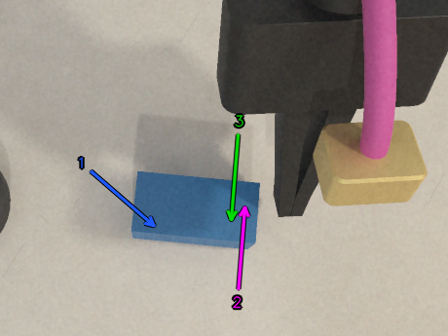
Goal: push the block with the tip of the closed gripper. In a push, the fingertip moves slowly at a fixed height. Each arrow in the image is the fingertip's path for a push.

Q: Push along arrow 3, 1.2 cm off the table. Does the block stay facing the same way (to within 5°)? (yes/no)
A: no

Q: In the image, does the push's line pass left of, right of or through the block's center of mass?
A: Right of it

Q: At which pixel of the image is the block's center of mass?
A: (194, 211)

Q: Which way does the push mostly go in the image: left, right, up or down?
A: down

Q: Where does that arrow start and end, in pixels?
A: From (238, 135) to (231, 219)
